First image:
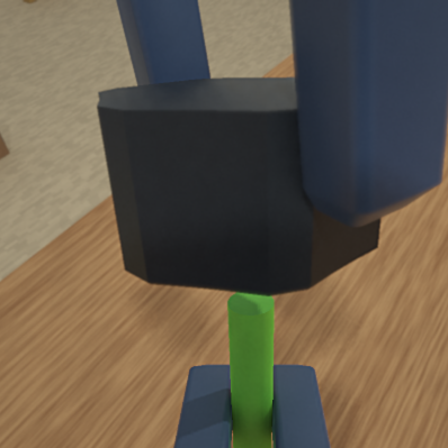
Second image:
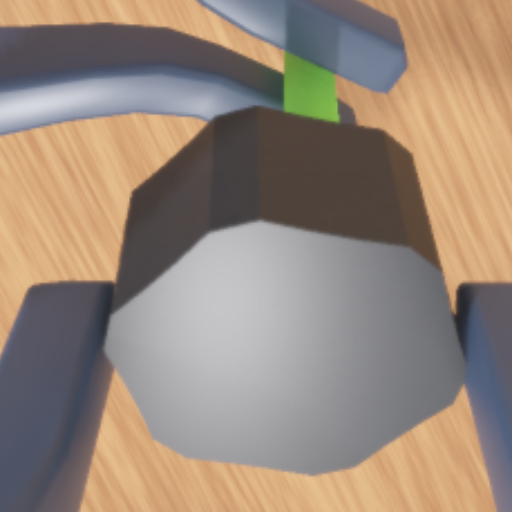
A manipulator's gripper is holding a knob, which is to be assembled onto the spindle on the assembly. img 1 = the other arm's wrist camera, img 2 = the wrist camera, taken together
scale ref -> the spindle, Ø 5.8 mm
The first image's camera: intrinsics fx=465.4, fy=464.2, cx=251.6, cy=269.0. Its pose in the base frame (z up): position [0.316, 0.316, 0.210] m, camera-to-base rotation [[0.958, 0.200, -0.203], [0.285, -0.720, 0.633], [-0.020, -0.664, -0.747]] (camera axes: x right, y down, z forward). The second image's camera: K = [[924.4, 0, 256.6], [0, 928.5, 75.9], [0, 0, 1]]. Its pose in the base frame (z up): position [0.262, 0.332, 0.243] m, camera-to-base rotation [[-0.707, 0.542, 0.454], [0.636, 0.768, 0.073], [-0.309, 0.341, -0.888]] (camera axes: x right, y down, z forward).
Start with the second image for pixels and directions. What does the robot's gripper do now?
Tilt the knob's rear end 2° to the left, pivoting on its leading end. Move the knob 3.0 mm to the right and 2.4 mm away from the viewer. Then push it straight on.
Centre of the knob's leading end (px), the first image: (245, 233)
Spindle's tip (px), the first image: (250, 302)
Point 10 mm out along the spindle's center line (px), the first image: (249, 227)
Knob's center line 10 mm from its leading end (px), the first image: (242, 136)
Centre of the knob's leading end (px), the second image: (282, 232)
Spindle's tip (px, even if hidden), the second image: (313, 175)
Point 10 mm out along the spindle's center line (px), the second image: (316, 245)
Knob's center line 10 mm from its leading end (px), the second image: (286, 319)
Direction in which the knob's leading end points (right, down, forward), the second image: [-0.01, -0.52, 0.85]
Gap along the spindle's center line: 10.9 mm
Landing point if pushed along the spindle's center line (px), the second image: (282, 156)
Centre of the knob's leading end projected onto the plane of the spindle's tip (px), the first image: (247, 320)
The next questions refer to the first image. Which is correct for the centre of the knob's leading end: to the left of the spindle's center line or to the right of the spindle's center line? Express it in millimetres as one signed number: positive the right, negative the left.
-0.5
